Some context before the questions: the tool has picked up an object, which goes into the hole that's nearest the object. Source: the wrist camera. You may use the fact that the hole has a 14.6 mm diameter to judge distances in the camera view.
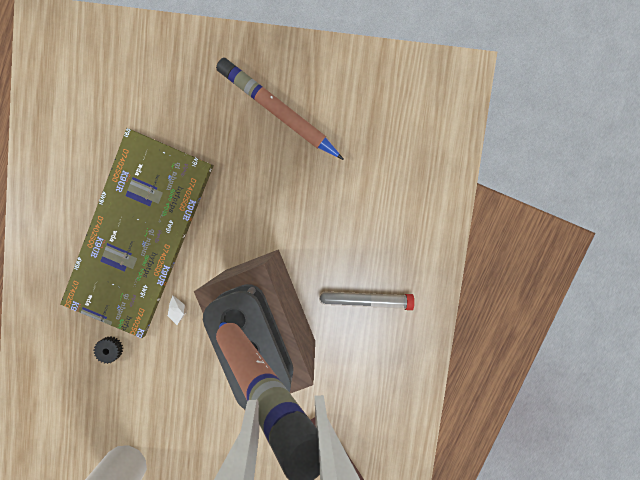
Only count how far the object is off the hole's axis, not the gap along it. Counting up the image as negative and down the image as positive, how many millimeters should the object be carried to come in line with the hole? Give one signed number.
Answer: +4 mm

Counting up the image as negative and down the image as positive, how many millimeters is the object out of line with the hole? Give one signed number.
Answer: -4 mm

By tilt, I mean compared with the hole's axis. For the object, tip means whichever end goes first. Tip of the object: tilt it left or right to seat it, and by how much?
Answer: Right by 24°

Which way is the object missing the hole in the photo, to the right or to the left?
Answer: It's missing it to the left.

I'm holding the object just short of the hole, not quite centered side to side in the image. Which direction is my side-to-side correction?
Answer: Rightward.

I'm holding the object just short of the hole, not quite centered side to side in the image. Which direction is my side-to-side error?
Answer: Leftward.
